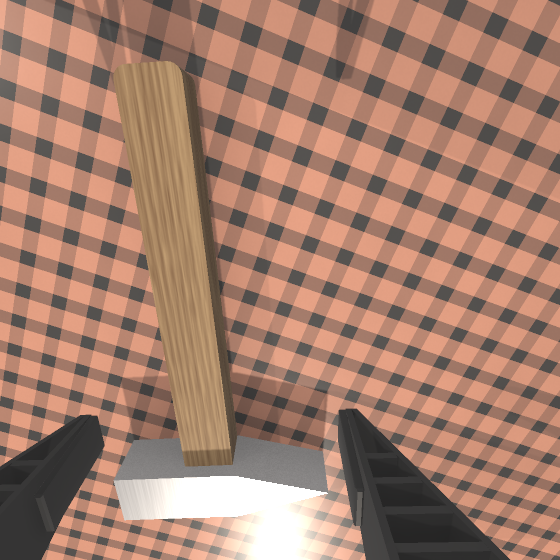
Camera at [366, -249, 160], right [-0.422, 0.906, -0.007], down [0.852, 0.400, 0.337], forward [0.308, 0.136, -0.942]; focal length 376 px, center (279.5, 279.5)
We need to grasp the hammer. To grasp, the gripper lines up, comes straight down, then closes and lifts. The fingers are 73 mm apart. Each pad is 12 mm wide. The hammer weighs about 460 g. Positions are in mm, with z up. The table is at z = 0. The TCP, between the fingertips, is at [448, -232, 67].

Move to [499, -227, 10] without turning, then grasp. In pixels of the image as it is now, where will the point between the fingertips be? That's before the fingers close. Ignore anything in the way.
[209, 426]

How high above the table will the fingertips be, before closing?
10 mm

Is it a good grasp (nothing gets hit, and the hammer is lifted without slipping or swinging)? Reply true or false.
true

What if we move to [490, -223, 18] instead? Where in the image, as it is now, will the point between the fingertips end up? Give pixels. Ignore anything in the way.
[220, 426]

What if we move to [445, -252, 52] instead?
[176, 370]

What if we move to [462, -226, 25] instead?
[238, 387]

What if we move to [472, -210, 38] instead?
[259, 439]

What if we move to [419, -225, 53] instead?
[281, 340]

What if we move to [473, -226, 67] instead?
[209, 490]

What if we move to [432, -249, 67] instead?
[187, 368]
